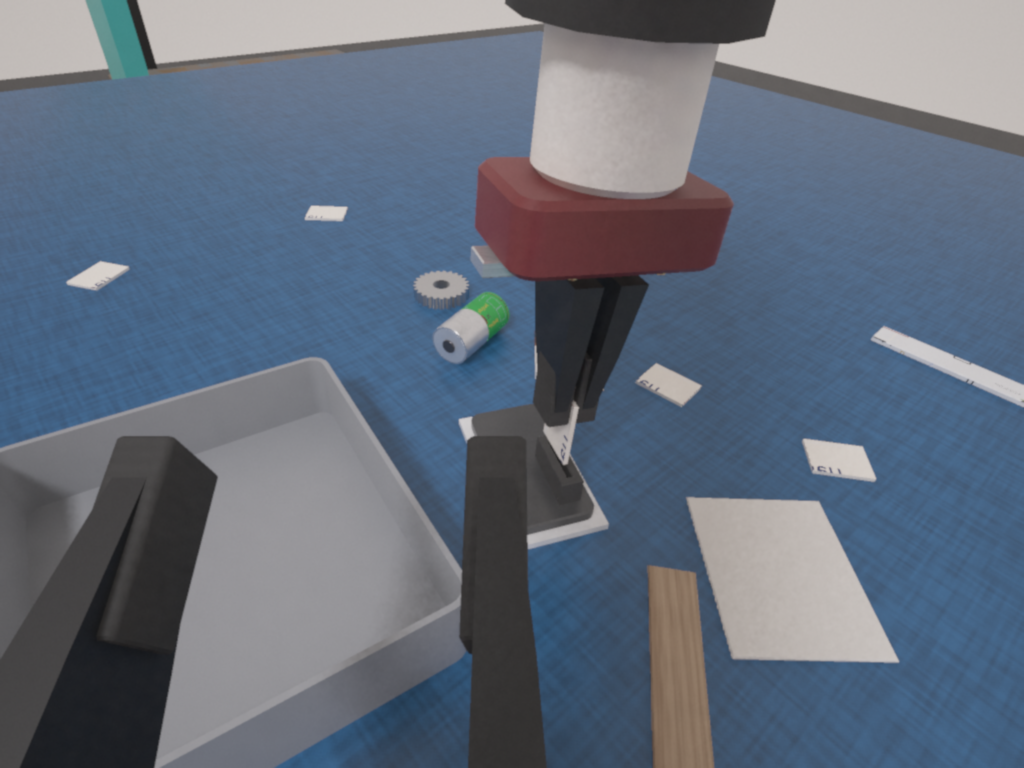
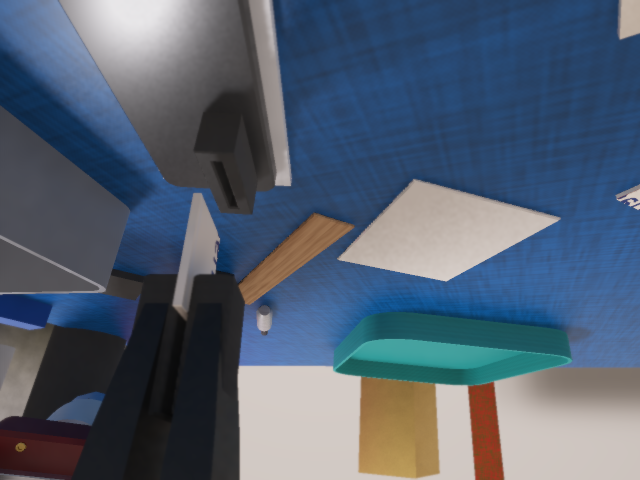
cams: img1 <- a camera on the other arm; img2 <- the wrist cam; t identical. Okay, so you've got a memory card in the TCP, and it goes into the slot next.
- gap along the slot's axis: 9.6 mm
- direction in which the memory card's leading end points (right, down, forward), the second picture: [0.00, -0.87, 0.50]

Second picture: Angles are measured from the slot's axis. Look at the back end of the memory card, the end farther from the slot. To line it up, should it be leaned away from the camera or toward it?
Away

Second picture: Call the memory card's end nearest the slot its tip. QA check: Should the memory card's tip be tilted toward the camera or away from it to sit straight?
The tip should be tilted 5° toward the camera.
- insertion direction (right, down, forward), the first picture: [-0.05, 0.77, 0.64]
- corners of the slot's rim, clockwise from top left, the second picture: (212, 162), (221, 162), (237, 208), (229, 207)
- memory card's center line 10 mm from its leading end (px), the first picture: (558, 430)
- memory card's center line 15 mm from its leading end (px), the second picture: (200, 262)
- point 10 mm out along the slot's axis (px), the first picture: (561, 442)

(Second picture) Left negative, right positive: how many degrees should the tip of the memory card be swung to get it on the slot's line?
3°
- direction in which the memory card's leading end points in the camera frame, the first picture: [-0.09, 0.82, 0.57]
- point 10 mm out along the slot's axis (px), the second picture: (220, 216)
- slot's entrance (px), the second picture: (226, 187)

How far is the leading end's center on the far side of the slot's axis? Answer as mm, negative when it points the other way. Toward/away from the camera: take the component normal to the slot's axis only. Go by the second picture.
2.6

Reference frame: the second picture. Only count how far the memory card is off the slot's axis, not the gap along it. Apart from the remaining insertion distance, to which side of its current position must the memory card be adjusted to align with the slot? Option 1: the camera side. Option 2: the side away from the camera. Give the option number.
1
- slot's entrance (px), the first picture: (559, 457)
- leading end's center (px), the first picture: (555, 447)
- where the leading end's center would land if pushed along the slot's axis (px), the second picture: (214, 189)
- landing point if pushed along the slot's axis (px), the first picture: (553, 461)

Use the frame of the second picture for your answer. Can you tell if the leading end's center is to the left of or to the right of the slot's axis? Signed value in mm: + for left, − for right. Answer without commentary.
3.3
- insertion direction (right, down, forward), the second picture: [0.07, -0.90, 0.44]
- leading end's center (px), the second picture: (208, 216)
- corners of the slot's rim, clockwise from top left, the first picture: (547, 440), (552, 439), (572, 476), (567, 477)

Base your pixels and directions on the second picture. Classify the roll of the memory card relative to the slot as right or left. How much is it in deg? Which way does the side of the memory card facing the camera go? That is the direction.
0 degrees
